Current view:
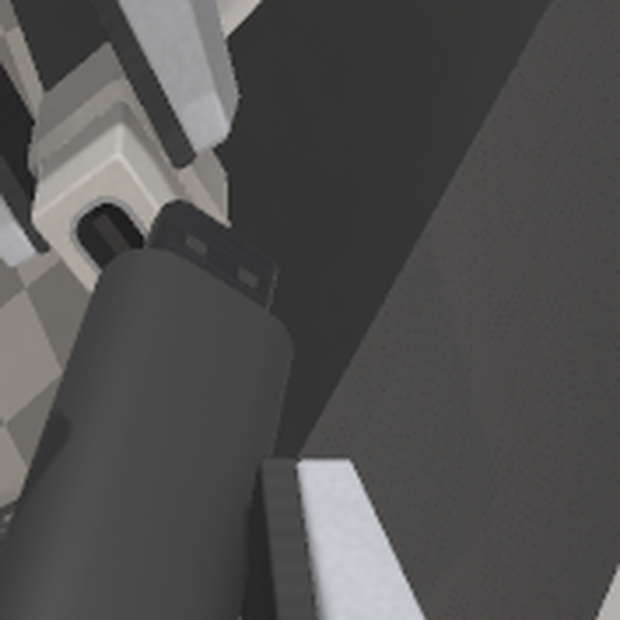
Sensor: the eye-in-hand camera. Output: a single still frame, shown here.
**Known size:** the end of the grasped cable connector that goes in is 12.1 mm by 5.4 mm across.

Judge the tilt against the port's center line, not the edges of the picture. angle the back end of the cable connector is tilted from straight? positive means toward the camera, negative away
-7°
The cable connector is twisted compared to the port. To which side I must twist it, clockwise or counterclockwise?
Clockwise
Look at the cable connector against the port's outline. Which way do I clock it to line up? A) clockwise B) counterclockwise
A
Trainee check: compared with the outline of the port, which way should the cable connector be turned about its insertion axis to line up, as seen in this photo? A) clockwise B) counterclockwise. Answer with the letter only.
A
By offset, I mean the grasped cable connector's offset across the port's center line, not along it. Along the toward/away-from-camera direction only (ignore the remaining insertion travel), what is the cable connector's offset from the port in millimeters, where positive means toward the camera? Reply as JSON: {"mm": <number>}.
{"mm": 6.0}
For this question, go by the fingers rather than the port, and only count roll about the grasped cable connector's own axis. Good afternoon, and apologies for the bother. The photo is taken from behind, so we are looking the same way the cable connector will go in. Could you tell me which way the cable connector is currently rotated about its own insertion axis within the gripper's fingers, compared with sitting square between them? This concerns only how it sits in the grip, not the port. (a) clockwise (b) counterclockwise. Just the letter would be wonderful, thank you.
a
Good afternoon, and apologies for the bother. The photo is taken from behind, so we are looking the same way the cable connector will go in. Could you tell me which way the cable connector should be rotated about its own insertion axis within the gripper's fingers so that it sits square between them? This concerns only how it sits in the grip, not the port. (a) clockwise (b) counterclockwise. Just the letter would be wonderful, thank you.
b
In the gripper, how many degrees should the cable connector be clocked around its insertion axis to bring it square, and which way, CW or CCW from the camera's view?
27° CCW
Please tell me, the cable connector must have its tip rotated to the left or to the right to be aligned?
To the left.
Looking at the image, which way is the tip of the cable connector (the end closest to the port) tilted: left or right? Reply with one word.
right
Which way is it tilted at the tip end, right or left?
right
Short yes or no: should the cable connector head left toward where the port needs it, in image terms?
Yes
